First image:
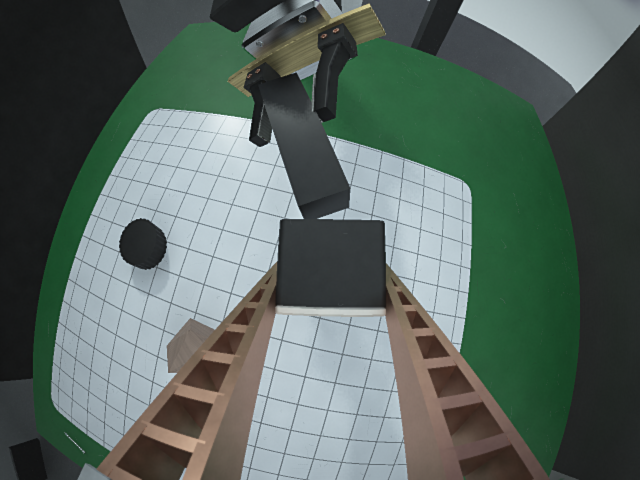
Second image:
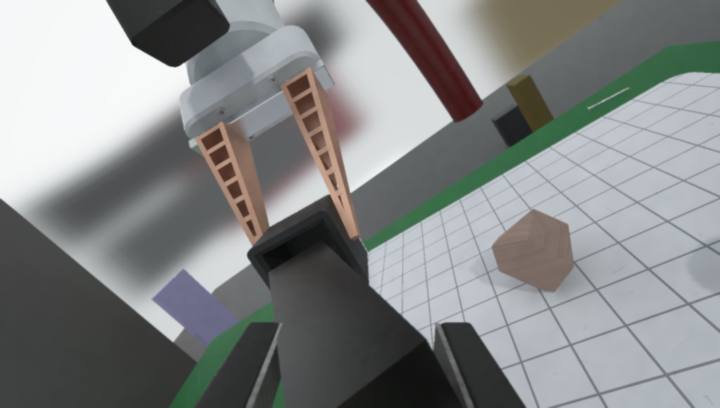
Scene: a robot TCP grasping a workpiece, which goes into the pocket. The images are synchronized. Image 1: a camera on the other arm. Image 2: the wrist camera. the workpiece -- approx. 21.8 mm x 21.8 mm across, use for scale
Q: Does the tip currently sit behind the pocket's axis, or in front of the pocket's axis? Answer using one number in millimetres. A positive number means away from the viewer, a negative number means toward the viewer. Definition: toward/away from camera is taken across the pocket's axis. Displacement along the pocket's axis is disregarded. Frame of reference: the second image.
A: -1.9
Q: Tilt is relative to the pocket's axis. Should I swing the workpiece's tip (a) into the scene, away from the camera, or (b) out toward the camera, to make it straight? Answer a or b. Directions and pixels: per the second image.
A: b
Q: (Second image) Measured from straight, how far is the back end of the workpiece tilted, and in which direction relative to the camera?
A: 15°, toward the camera
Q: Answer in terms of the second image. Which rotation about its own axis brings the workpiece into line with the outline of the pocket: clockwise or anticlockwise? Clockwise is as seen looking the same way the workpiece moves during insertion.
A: Anticlockwise
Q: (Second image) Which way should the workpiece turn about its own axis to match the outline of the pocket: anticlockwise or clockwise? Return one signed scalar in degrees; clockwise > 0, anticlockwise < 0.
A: -2
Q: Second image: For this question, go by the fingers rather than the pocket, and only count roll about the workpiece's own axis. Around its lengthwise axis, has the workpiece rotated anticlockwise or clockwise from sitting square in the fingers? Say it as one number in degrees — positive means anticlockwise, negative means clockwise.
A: 29
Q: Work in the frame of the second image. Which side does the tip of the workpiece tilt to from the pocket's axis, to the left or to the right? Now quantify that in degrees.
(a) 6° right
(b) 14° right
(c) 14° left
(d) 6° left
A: c
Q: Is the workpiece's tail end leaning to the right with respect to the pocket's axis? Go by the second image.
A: Yes
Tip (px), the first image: (326, 207)
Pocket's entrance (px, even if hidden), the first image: (332, 233)
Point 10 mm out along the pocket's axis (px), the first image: (332, 210)
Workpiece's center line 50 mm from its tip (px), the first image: (293, 122)
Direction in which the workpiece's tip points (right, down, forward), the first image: [0.32, 0.91, -0.25]
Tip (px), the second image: (310, 280)
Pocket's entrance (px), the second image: (308, 269)
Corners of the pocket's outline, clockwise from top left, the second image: (260, 257), (320, 224), (356, 281), (297, 311)
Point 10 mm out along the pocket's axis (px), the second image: (304, 281)
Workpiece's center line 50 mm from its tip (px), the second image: (346, 349)
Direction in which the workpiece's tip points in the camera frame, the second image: [-0.31, -0.07, 0.95]
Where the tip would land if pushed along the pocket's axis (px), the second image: (314, 266)
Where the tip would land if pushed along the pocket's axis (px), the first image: (325, 233)
